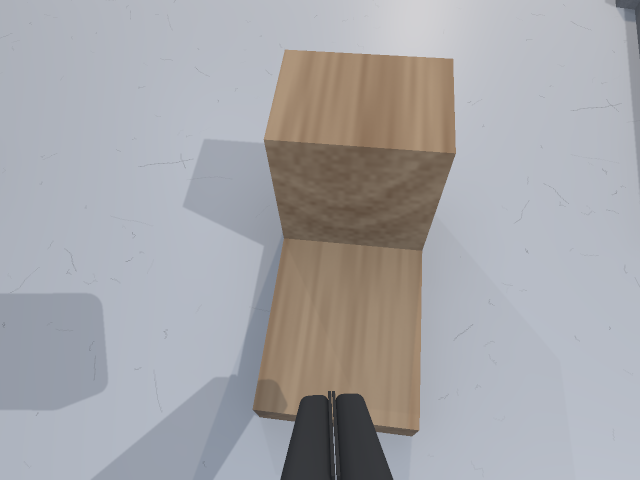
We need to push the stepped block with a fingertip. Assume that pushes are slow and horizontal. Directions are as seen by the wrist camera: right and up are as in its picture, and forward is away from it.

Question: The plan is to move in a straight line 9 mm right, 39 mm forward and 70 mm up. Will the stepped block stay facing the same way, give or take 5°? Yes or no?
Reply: Yes
